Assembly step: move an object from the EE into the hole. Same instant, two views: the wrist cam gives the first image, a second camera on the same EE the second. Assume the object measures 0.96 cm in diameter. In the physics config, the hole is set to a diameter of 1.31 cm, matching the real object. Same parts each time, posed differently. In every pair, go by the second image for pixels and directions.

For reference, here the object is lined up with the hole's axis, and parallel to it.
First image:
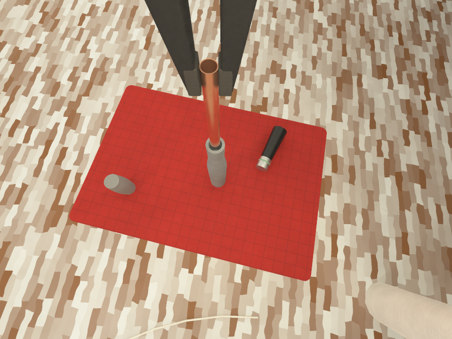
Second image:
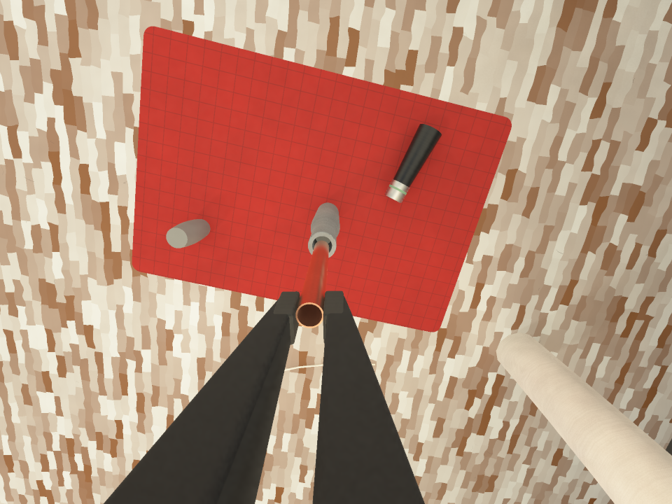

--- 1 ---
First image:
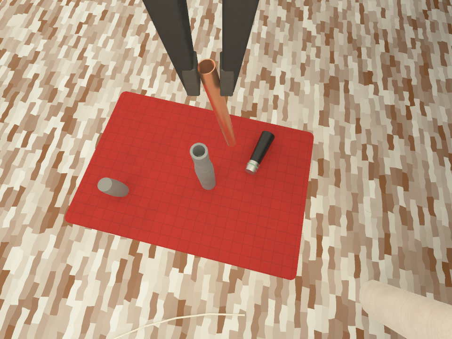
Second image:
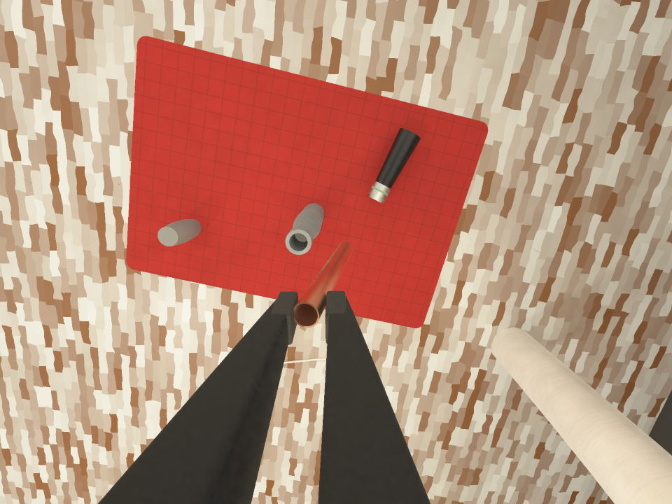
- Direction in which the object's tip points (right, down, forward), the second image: [0.18, -0.26, 0.95]
